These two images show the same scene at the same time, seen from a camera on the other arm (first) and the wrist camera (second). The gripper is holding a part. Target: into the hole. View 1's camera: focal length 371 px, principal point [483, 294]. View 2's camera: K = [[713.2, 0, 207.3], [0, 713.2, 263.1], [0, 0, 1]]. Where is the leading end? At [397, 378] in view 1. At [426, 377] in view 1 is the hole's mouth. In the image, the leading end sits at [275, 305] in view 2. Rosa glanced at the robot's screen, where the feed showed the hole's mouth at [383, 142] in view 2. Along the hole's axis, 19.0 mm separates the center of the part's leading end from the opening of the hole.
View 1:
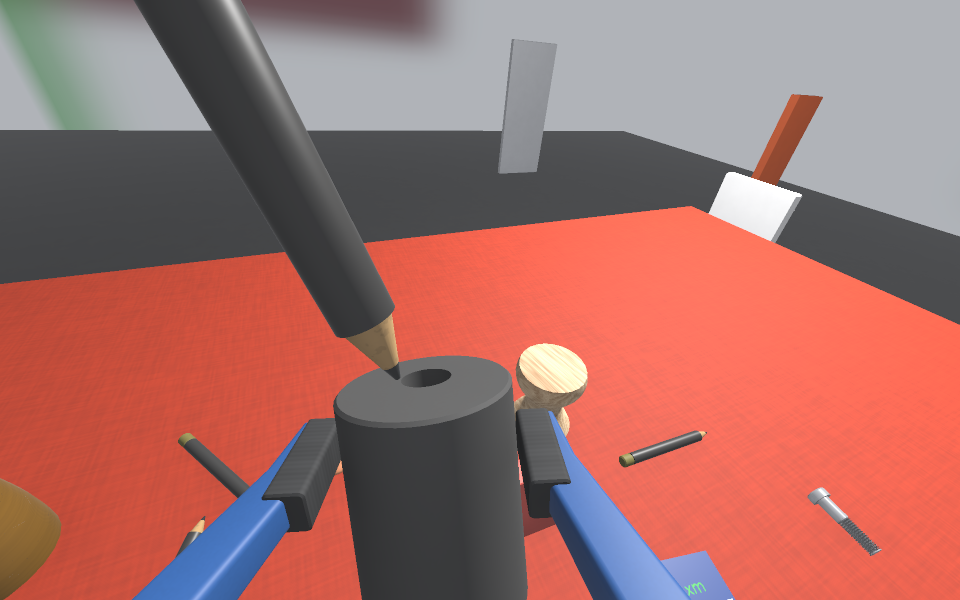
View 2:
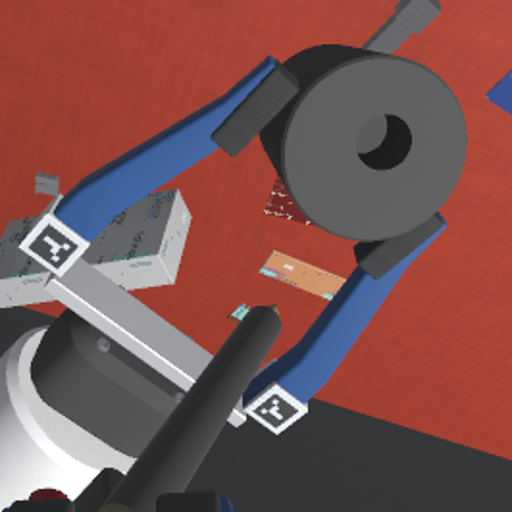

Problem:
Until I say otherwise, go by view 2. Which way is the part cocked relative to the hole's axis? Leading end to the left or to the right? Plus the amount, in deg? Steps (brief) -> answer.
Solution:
Leading end at [275, 305]
50 mm back along its center line: [213, 395]
If it were straight, that would be at [303, 399]
The difference has a component of 87.9 px to the left
At about 4.75 px/mm, that's 87.9 / 4.75 = 18.5 mm
Its tail end leans asin(18.5 / 50) = 22° that way, so its leading end points to the right
So: Right, 22°
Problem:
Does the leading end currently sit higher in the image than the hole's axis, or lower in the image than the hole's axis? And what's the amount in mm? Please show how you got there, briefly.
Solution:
Leading end at [275, 305], hole at [383, 142]
Gap along the axis ≈ 19.0 mm
Pushed straight in, it lands at [267, 281]
Its miss has a component of 137.7 px toward the bottom of the picture
Scale that way ≈ 3.34 px/mm
Offset = 137.7 / 3.34 = 41.2 mm
So: Lower, 41.2 mm
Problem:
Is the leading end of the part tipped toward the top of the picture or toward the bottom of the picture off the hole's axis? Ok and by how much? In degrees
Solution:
Up, 1°
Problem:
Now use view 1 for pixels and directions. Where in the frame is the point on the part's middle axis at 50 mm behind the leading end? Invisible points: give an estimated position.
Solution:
[217, 51]
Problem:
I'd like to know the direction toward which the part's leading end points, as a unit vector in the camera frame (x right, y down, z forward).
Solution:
[0.33, 0.86, 0.39]
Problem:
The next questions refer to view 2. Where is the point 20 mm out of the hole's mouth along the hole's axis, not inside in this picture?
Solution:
[404, 156]
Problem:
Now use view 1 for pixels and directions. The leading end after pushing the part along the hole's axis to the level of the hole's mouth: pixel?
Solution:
[410, 480]
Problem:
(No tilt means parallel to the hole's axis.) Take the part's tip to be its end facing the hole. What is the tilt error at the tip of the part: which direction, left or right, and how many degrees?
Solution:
Right, 18°
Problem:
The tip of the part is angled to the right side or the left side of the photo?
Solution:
It is angled to the right side.
